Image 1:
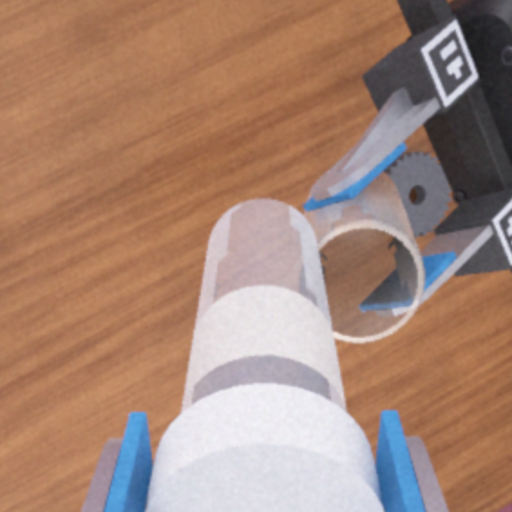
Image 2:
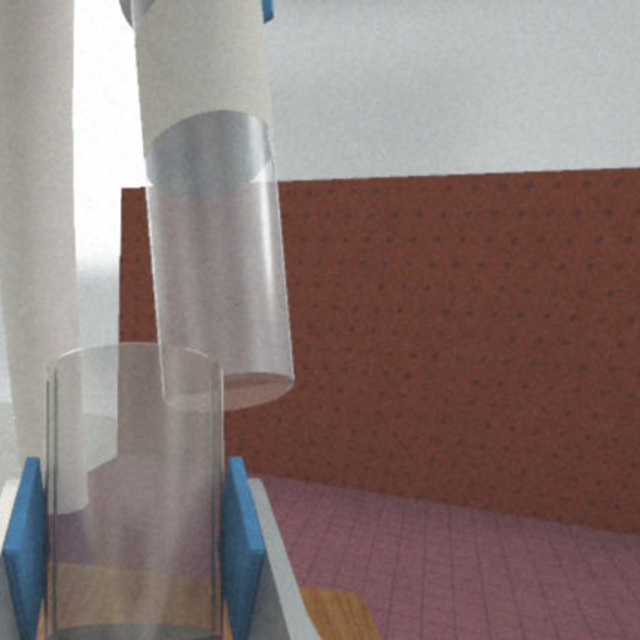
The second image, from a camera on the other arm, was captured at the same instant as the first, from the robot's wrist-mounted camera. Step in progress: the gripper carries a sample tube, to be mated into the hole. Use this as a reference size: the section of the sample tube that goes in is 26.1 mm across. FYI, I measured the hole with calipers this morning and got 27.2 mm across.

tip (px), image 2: (227,397)
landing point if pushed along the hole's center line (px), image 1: (263,252)
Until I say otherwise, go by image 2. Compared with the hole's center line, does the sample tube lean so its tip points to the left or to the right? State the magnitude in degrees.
4.4 degrees right
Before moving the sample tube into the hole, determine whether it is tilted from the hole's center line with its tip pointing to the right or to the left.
right
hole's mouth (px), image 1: (361,285)
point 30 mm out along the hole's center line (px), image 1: (368,337)
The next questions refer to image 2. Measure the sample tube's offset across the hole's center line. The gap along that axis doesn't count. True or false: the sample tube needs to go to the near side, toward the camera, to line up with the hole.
True
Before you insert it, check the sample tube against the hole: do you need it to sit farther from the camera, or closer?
Closer
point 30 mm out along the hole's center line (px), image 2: (133,208)
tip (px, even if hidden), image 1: (262,254)
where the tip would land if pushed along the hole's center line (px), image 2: (227,402)
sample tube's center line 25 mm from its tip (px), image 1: (263,298)
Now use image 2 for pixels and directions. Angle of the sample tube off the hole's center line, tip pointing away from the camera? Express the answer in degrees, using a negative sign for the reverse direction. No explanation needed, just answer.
2.3
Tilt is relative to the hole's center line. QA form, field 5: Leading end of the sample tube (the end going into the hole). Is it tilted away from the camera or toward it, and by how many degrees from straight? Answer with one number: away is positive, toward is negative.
2.3°
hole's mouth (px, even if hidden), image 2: (133,375)
